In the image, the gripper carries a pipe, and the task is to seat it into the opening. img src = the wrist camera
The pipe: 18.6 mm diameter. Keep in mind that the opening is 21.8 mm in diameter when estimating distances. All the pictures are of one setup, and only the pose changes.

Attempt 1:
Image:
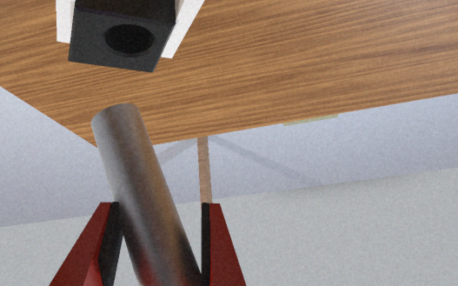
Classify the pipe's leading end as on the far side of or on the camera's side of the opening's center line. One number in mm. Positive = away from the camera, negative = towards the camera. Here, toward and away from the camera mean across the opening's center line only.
-3.1
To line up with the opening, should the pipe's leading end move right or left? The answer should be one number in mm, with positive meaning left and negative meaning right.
-3.8
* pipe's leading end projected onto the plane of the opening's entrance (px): (120, 36)

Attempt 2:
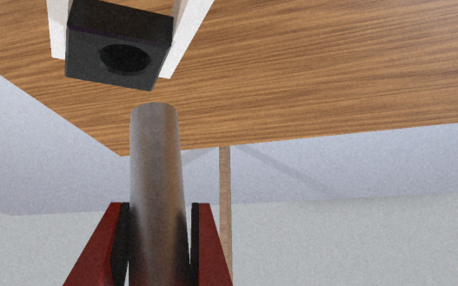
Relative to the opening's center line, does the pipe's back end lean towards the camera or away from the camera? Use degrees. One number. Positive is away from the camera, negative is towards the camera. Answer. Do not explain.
-6
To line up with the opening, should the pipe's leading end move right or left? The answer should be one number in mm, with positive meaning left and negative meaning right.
14.9
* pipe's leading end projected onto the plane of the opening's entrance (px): (159, 61)

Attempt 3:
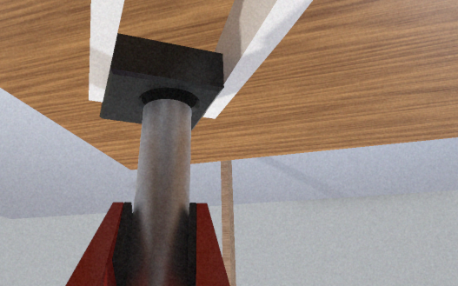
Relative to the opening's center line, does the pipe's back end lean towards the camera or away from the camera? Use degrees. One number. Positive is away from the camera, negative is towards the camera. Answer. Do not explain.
0
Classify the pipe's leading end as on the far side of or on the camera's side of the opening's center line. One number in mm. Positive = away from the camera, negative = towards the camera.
0.2
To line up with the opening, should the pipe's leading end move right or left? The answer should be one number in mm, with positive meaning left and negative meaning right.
-0.4
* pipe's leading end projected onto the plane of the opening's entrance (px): (168, 103)

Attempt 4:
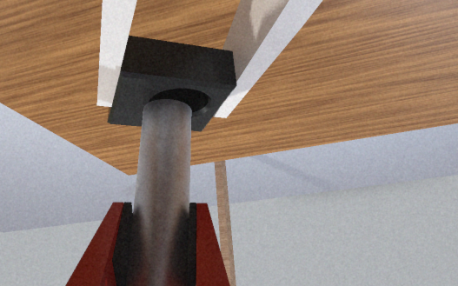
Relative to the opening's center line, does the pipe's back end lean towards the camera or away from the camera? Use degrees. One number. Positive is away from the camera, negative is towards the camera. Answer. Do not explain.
0
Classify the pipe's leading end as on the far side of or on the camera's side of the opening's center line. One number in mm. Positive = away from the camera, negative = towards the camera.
3.4
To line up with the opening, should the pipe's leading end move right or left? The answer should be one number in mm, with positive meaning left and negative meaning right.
-4.9
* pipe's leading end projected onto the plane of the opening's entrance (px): (167, 109)

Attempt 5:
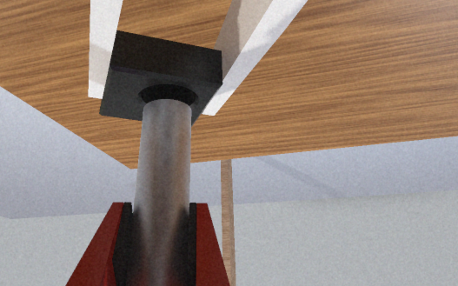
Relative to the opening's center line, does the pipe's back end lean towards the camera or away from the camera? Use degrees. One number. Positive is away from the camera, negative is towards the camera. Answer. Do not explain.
0
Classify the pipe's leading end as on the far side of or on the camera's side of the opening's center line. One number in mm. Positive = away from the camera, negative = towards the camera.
0.0
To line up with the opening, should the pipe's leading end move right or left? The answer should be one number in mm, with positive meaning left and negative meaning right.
0.0
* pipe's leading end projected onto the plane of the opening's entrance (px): (168, 100)

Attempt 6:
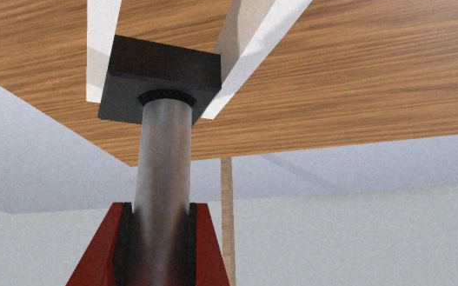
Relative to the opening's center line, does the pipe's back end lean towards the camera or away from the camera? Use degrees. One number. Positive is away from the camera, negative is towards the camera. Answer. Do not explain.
0
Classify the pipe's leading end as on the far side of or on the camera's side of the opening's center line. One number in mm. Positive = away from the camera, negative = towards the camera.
-0.6
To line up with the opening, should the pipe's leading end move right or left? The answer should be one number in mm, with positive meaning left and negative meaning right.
0.5
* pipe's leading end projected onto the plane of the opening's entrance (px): (168, 103)

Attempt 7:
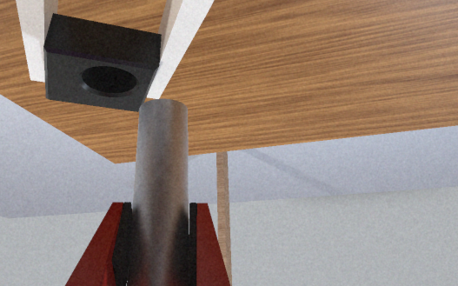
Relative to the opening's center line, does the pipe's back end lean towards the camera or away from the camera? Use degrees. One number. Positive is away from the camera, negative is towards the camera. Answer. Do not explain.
0
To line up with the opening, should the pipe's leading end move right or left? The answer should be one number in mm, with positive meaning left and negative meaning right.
22.4
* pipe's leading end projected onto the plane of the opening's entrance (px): (165, 83)

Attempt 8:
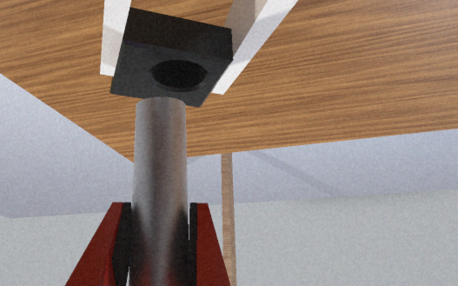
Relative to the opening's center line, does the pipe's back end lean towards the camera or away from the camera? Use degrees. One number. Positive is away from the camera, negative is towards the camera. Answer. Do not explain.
6
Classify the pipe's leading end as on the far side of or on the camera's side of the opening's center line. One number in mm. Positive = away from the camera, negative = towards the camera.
-0.7
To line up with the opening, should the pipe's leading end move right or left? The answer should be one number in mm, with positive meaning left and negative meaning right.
-6.3
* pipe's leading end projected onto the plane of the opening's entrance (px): (163, 75)
